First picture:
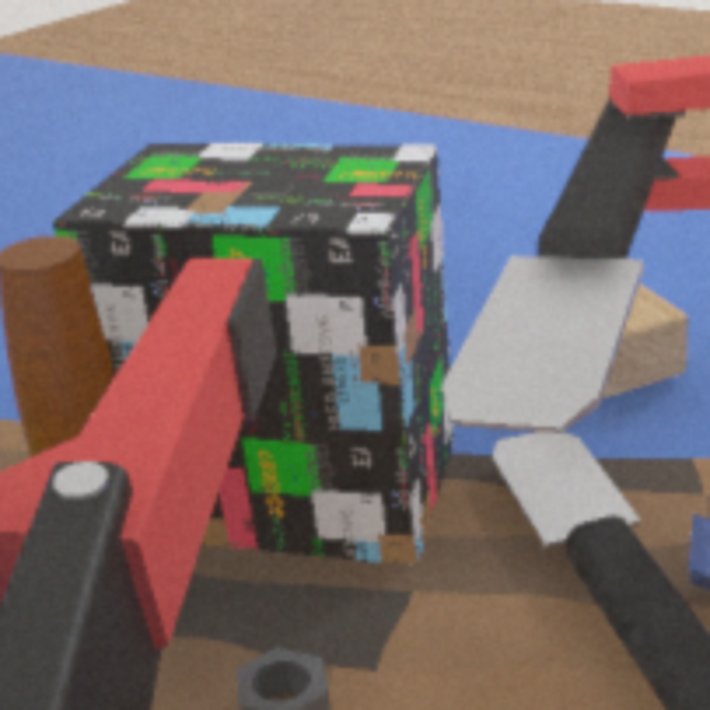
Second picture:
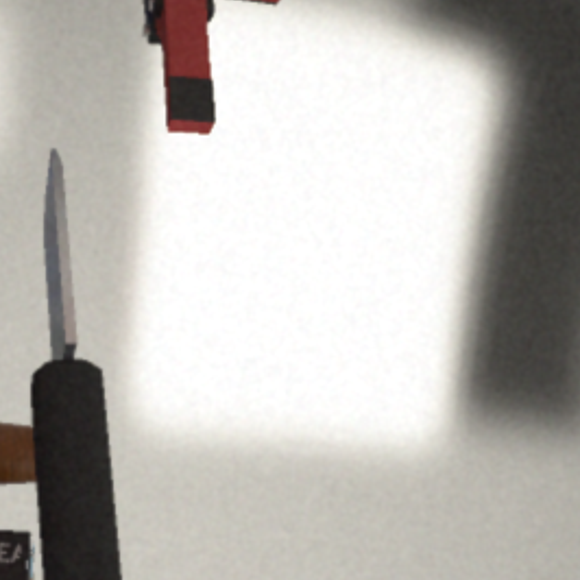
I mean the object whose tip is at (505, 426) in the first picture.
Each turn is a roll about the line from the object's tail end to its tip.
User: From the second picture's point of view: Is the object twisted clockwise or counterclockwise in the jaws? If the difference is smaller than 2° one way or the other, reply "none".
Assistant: Clockwise

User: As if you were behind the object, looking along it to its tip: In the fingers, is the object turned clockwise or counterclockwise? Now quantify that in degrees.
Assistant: Clockwise, 8.0°
